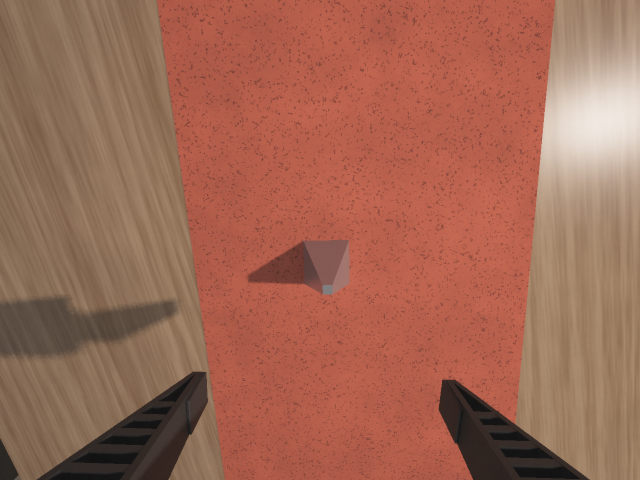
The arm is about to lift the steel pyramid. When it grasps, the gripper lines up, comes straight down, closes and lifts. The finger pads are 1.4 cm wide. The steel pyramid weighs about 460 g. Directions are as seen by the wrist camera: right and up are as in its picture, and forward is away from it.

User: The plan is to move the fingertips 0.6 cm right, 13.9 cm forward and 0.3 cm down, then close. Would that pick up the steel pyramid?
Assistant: No.
